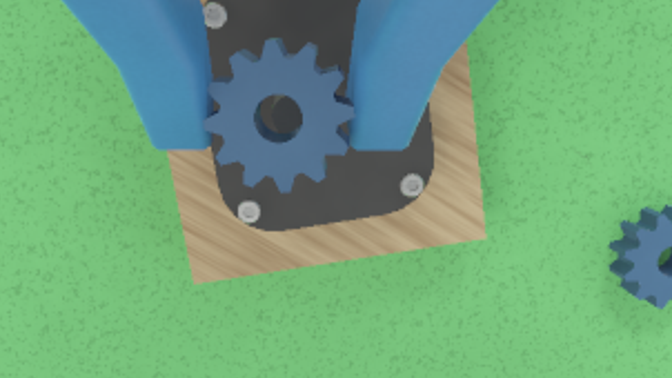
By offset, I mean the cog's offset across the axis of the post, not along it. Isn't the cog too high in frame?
Yes
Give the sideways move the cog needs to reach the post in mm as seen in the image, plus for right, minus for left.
+1.6 mm
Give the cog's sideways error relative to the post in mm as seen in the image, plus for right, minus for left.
-1.6 mm
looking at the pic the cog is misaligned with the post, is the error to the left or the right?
to the left
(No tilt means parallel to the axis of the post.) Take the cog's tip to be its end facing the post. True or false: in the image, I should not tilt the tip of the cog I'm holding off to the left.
False
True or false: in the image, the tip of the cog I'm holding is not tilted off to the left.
True
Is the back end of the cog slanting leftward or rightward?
It slants leftward.
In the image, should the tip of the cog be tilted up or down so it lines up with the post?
down
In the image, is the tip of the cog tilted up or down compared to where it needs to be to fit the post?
up
